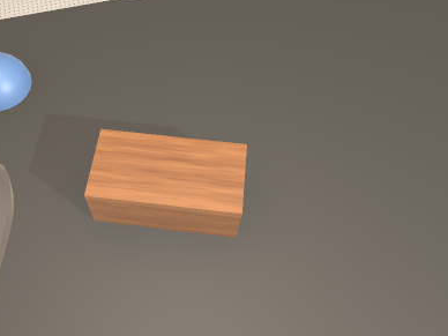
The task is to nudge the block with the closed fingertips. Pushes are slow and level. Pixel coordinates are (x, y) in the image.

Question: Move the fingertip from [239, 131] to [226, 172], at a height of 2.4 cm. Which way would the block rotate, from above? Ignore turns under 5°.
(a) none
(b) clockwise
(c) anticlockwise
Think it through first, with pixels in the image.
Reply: In the image, it goes mostly down.
The center of mass is at [168, 183].
The push's line passes right of the center of mass.
Pushing down, right of the center of mass, turns it clockwise.
Answer: b
